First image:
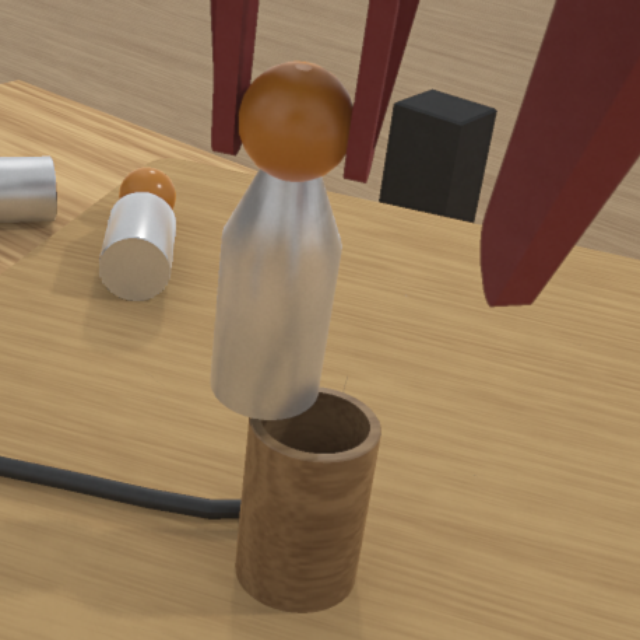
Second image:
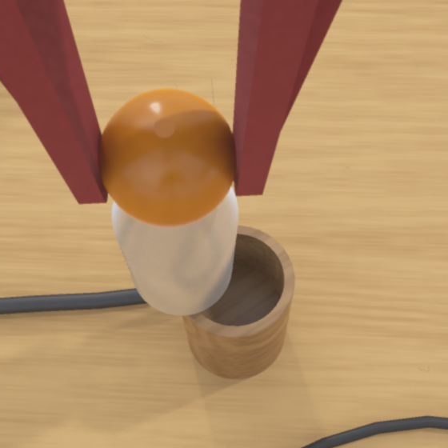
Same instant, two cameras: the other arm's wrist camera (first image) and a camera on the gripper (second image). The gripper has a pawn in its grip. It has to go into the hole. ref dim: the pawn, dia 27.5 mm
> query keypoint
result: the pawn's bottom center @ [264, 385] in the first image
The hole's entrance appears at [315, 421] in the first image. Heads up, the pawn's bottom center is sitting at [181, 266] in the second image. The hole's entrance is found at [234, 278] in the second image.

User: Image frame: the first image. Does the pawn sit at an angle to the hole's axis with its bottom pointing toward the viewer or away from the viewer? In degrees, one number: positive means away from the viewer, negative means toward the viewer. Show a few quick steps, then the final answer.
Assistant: Bottom at [264, 385]
50 mm back along its center line: [285, 212]
If it were straight, that would be at [283, 200]
The difference has a component of 10.5 px toward the viewer
At about 1.75 px/mm, that's 10.5 / 1.75 = 6.0 mm
Its top leans asin(6.0 / 50) = 7° that way, so its bottom points away from the viewer
=> 7
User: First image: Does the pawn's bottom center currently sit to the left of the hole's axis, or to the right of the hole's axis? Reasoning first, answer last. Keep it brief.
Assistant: Bottom at [264, 385], hole at [315, 421]
Gap along the axis ≈ 6.1 mm
Pushed straight in, it lands at [262, 405]
Its miss has a component of 54.8 px to the left
Scale that way ≈ 3.95 px/mm
Offset = 54.8 / 3.95 = 13.9 mm
=> Left
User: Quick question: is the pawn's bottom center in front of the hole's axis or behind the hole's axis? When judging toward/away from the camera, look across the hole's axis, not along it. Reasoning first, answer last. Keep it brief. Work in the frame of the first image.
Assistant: The first image: bottom at [264, 385], hole at [315, 421]
The second image: bottom at [181, 266], hole at [234, 278]
Let g be the gap along the axis, d the offset away from the first image's camera, and s the offset to the right in the first image
s ≈ -13.9 mm
In the first image it looks 7.2 mm out along the axis: 0.83 g + 0.56 d + 0.02 s = 7.2
In the second image it looks 3.6 mm out along the axis: 0.36 g + 0.92 d + 0.18 s = 3.6
Solving: g = 6.2 mm, d = 4.2 mm
=> Behind
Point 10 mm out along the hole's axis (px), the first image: [320, 387]
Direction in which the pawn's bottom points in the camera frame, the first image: [-0.12, 0.77, 0.62]
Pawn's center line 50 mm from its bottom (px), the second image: [173, 201]
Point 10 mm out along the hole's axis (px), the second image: [234, 265]
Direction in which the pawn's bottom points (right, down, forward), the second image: [-0.02, 0.30, 0.95]
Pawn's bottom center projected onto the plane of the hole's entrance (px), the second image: [183, 274]
